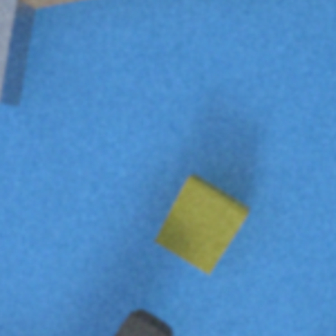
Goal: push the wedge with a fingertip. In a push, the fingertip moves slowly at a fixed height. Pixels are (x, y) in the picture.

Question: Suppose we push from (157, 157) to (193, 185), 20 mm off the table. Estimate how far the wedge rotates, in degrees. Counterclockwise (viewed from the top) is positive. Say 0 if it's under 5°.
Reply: -14
